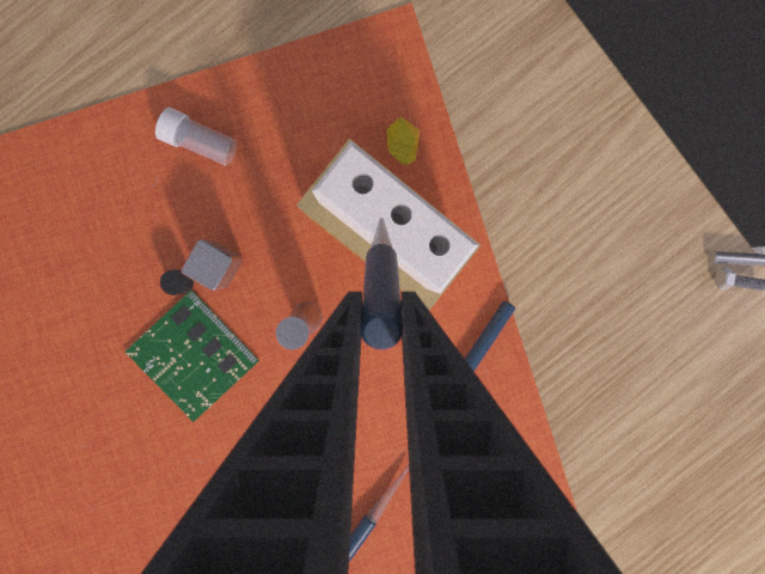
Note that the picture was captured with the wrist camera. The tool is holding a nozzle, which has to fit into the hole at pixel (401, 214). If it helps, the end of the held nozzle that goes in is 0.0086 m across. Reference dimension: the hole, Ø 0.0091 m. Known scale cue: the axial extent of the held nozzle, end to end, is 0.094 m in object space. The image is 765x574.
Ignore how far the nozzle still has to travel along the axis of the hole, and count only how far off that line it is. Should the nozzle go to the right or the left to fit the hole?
It should go to the right.
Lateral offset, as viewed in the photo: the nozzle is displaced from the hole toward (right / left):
Left
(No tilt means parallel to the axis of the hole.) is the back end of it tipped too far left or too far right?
left
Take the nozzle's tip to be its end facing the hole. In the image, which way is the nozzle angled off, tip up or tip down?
Tip up
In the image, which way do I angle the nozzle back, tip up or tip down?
Tip down
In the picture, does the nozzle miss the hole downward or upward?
It misses downward in the picture.
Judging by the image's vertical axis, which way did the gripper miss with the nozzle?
Down
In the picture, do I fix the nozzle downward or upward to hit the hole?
Fix it upward in the picture.
